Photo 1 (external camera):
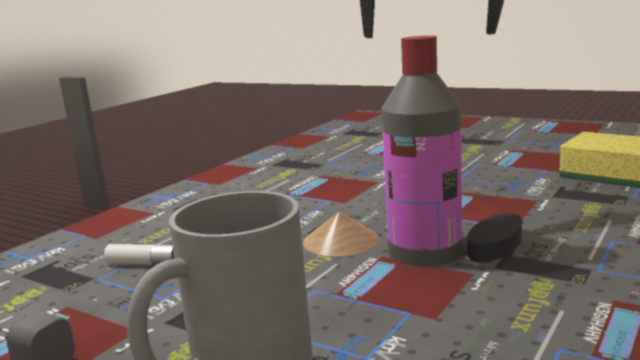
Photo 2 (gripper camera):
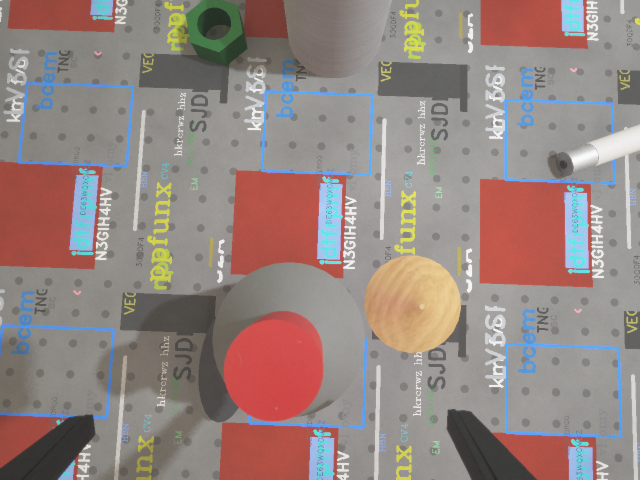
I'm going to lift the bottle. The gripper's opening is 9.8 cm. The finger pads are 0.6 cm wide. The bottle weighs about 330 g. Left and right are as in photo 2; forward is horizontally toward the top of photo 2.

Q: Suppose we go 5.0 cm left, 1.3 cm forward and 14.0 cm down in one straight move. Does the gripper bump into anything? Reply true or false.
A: true
